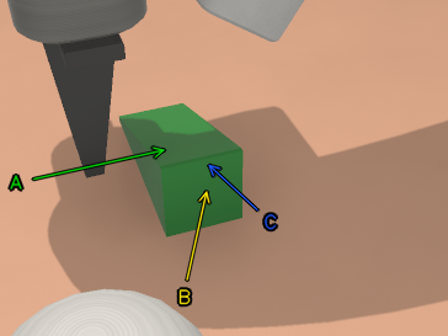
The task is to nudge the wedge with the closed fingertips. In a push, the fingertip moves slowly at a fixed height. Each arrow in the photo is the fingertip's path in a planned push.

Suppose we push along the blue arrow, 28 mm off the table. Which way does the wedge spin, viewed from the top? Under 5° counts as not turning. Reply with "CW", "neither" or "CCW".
neither
